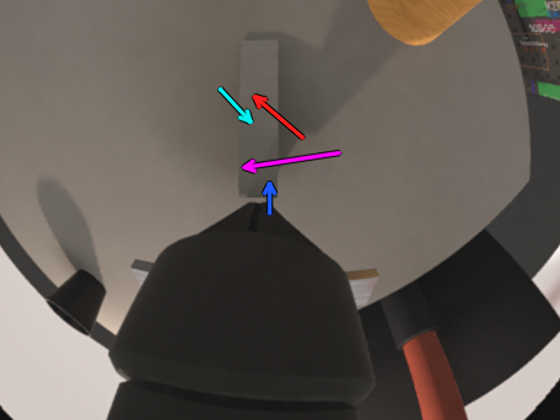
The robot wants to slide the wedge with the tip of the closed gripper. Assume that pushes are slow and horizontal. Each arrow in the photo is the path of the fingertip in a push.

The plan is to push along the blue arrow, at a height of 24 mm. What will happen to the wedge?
It slides along with almost no turn.
